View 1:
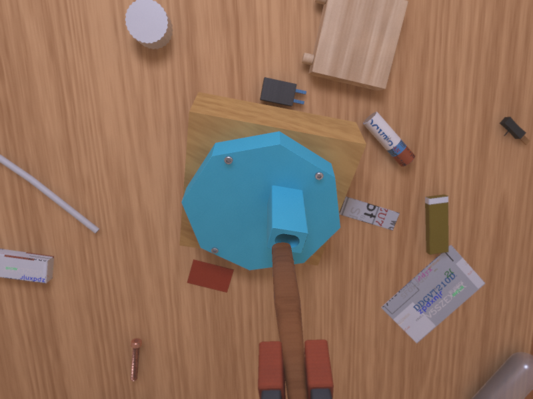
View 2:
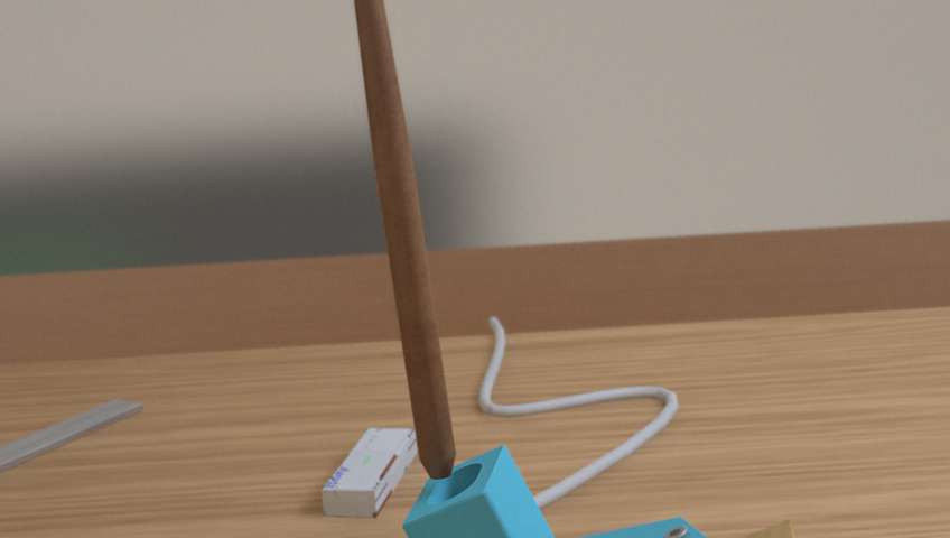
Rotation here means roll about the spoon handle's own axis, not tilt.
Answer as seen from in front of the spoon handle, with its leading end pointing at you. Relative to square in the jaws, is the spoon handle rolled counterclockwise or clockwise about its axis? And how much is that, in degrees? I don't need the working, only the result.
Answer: 0 deg
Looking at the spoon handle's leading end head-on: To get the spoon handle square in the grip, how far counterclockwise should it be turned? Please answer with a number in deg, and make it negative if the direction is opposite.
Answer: 0
